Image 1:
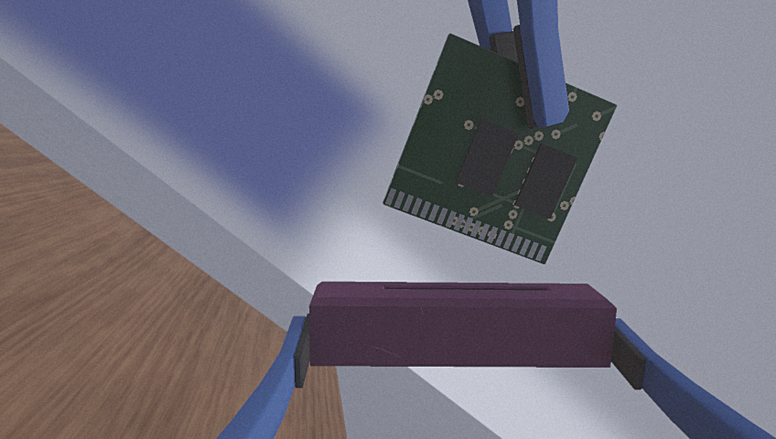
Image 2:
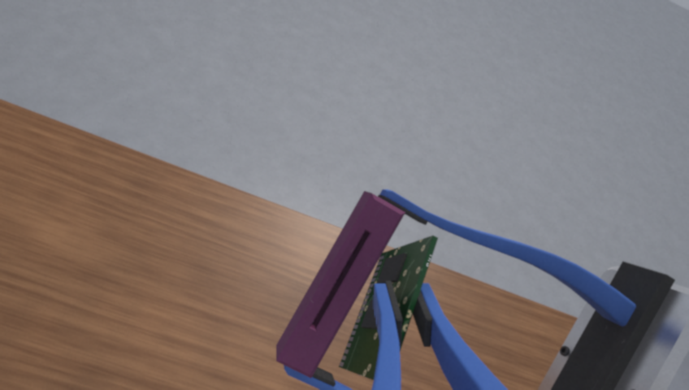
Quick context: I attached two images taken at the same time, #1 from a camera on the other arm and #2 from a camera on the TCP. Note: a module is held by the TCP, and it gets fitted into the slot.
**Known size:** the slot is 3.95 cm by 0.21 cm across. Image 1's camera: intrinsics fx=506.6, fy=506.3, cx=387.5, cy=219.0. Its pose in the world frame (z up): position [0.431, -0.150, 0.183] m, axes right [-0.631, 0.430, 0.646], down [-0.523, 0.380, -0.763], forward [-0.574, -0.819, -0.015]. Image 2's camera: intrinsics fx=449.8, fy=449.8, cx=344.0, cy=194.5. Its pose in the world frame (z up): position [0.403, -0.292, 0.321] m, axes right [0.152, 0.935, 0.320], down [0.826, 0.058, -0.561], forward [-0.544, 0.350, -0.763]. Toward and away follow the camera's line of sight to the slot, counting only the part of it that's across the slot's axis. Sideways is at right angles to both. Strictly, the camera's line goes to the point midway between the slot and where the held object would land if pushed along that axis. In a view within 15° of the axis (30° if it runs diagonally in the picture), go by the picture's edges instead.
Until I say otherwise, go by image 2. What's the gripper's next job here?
Tilt the module's tail end 16.7° left and 11.9° to the far side, pivoting on its leading end. Turn it 3.0° clockwise, as seen from its tail end. Shift the module 0.20 cm left and 0.76 cm to the near side. Then slide it straight in.
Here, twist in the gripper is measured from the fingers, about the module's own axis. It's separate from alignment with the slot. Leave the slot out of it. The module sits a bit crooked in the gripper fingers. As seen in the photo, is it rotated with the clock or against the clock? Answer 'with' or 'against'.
with
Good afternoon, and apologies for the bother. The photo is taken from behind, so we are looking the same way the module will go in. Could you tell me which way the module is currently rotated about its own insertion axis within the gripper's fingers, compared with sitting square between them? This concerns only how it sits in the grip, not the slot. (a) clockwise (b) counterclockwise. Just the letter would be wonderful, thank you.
a
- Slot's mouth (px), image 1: (466, 287)
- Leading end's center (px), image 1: (464, 234)
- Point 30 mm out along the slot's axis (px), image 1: (472, 162)
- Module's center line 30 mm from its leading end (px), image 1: (519, 104)
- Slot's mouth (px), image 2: (340, 280)
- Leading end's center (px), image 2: (362, 308)
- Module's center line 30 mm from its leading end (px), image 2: (400, 306)
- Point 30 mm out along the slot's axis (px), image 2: (354, 306)
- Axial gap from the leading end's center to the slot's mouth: 1.48 cm
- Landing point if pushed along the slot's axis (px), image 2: (355, 295)
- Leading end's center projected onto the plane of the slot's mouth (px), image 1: (461, 298)
